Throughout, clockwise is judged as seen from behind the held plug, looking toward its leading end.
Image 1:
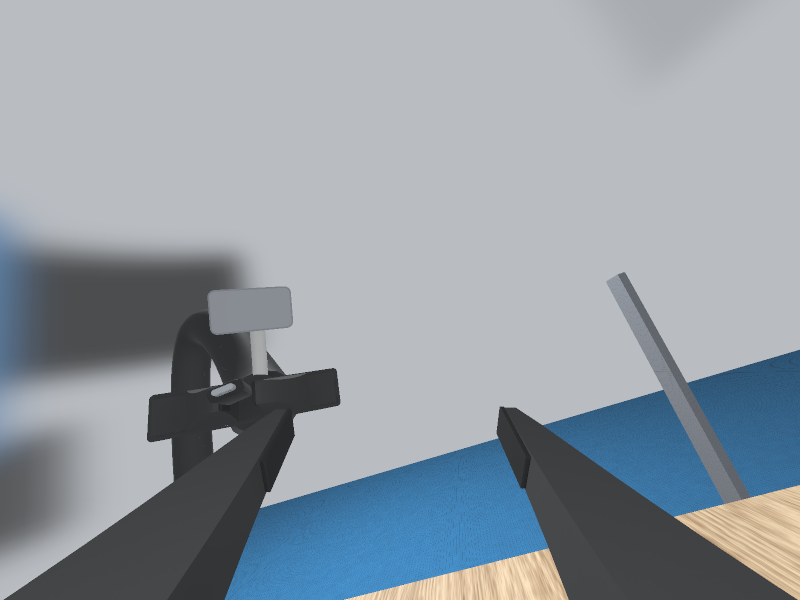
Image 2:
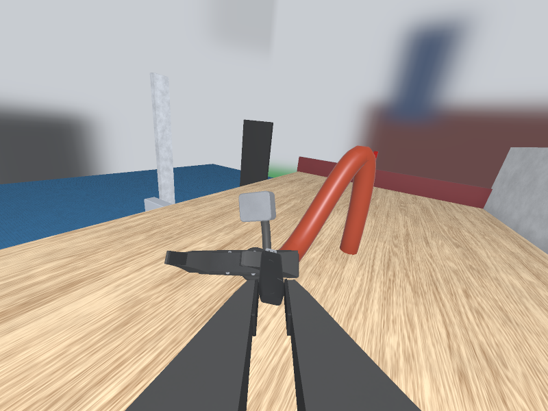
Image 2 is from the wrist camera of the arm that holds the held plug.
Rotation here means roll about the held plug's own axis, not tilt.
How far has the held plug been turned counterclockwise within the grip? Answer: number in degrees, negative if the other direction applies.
-16
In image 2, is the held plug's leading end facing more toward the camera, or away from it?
Away
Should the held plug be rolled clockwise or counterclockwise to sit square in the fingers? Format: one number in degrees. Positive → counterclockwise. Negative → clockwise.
16
